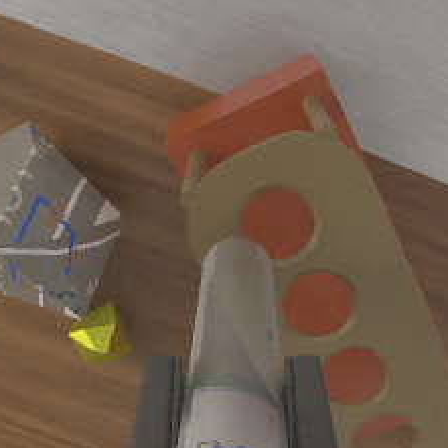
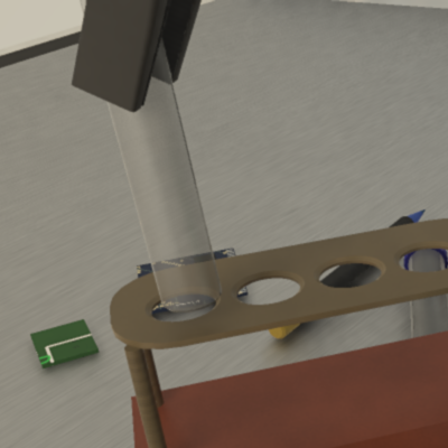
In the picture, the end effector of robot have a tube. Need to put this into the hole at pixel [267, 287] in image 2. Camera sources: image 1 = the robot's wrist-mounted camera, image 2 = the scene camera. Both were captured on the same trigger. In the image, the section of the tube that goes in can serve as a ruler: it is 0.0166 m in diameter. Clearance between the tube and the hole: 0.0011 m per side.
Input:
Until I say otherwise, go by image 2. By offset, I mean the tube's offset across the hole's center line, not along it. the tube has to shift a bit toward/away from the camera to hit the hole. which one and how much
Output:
away, 13.6 mm

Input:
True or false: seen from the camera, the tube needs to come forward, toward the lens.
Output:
False

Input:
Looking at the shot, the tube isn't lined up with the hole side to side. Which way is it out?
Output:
Left

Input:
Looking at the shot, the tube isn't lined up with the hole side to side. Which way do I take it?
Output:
Right

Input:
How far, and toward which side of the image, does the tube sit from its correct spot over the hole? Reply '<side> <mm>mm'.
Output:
left 21.4mm

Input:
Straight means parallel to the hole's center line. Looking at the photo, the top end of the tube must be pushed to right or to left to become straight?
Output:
right
